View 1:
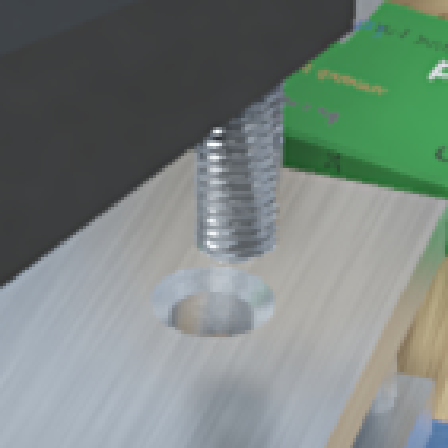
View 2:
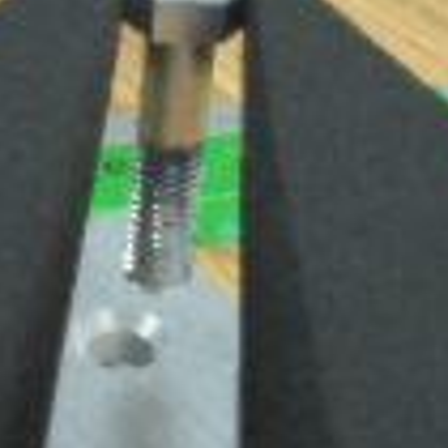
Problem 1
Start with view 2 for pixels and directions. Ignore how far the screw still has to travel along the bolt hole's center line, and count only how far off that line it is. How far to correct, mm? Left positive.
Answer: 4 mm
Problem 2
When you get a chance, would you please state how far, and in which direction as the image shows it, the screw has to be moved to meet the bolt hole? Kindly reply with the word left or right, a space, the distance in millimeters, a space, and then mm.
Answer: left 4 mm
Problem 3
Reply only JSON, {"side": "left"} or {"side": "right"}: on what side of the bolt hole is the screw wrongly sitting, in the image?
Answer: {"side": "right"}
